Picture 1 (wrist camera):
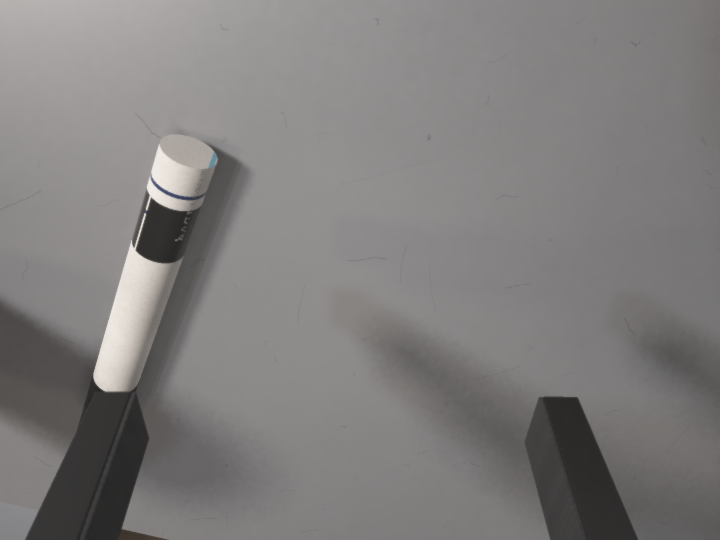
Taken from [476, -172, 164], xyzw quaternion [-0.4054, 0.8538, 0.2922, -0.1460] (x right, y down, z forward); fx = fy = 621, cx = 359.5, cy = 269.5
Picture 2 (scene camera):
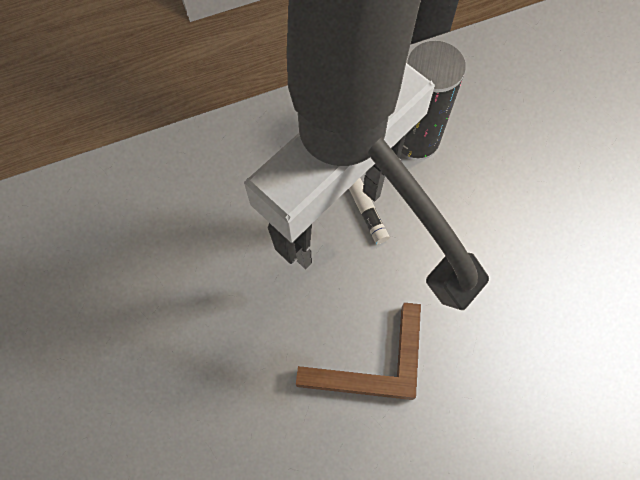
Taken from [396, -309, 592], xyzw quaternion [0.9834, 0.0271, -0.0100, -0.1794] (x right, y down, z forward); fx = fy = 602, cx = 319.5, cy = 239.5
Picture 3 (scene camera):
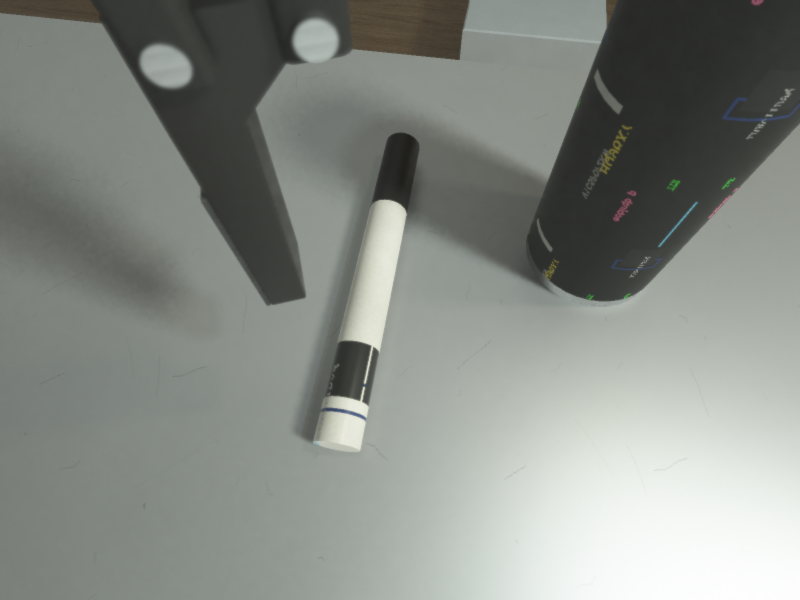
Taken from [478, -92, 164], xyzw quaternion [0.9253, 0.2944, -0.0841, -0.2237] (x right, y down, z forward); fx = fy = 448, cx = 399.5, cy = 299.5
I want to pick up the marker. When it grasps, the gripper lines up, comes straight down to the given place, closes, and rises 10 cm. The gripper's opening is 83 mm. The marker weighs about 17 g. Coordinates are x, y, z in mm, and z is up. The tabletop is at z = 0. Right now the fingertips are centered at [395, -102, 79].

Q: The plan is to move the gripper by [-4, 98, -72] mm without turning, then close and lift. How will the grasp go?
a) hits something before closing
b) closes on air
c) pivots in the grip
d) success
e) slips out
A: d
